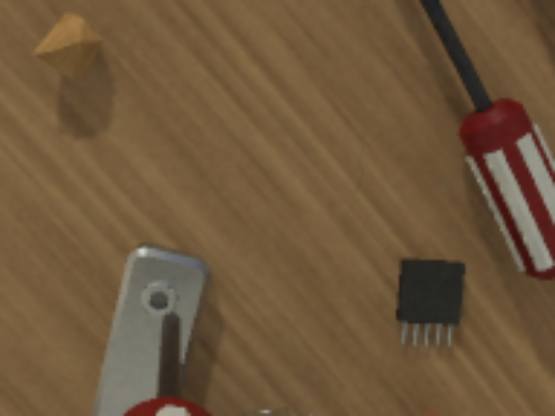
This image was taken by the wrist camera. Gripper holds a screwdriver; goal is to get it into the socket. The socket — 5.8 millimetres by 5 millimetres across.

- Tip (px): [171, 320]
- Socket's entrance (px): [159, 300]
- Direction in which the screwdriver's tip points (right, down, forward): [-0.01, -0.33, 0.94]
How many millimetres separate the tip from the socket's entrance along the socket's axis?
Unclear when looking along the axis: about 19 to 47 mm. A look from the side would help.
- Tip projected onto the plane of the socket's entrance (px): [172, 299]
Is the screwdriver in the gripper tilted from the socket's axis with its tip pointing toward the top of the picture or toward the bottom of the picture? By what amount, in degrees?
Up, 2°
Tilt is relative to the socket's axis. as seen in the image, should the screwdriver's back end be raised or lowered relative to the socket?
it should be raised.
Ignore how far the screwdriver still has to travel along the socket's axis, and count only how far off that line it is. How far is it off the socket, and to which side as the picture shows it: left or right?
4 mm to the right
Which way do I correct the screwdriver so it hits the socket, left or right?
left
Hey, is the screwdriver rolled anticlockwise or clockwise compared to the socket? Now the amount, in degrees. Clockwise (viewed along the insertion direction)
Unclear from this view: probably between 26° clockwise and 13° anticlockwise. A closer look or another angle would help.
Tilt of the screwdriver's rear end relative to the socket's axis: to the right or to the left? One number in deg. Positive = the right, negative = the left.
0
